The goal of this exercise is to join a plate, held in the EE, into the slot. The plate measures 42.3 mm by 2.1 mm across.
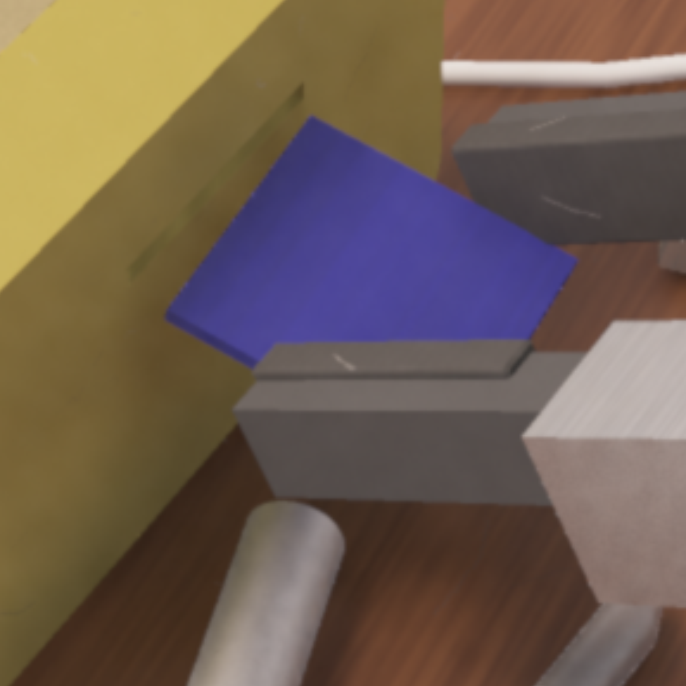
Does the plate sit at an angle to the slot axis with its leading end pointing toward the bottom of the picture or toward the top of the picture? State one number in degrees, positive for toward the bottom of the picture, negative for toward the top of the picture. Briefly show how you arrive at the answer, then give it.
Leading end at (239, 213)
30 mm back along its center line: (438, 323)
If it were straight, that would be at (437, 294)
The difference has a component of 27.6 px toward the bottom of the picture
At about 7.74 px/mm, that's 27.6 / 7.74 = 3.6 mm
Its tail end leans asin(3.6 / 30) = 7° that way, so its leading end points toward the top of the picture
Answer: -7

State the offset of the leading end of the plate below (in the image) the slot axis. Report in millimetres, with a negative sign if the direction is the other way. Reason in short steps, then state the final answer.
Leading end at (239, 213), slot at (218, 181)
Gap along the axis ≈ 4.3 mm
Pushed straight in, it lands at (211, 202)
Its miss has a component of 22.6 px toward the bottom of the picture
Scale that way ≈ 7.54 px/mm
Offset = 22.6 / 7.54 = 3.0 mm
Answer: 3.0

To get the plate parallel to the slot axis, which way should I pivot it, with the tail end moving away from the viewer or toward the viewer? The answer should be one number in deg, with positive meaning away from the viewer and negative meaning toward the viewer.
-16

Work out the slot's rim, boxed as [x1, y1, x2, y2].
[127, 81, 303, 285]

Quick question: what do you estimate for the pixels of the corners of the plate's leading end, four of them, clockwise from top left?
(310, 114), (306, 124), (163, 319), (166, 309)

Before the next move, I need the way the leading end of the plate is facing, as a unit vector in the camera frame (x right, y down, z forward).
[-0.85, -0.48, 0.19]
